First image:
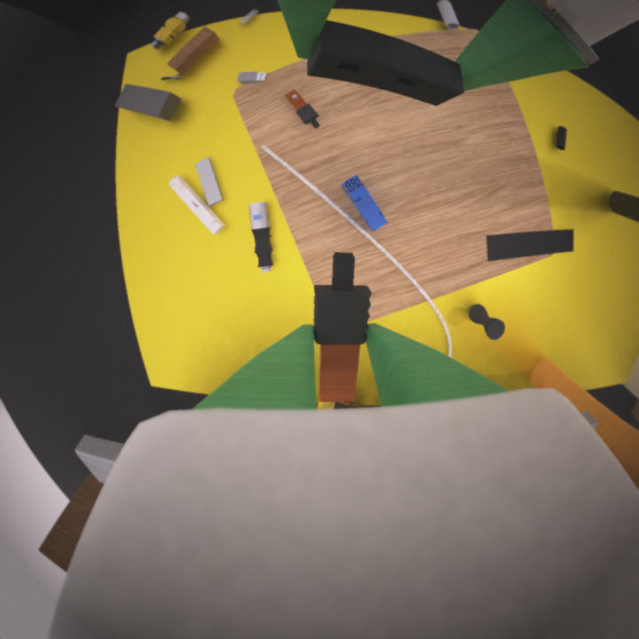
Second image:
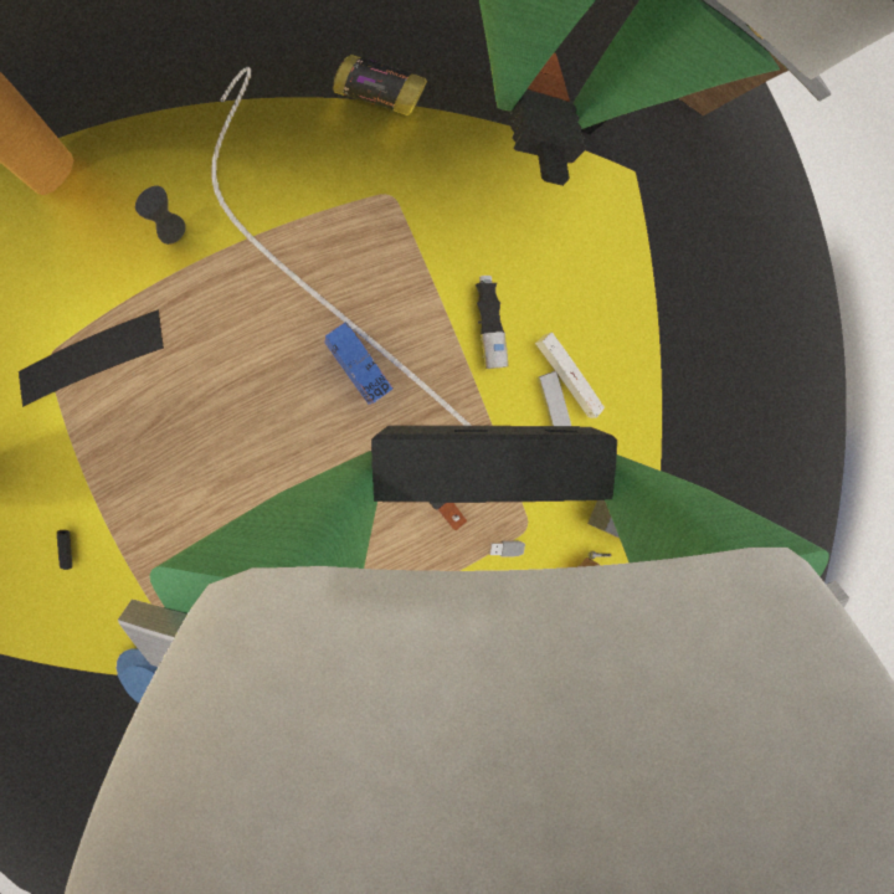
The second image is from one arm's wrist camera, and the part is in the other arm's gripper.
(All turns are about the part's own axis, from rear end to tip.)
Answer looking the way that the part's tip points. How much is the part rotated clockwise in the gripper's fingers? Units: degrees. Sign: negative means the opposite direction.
0
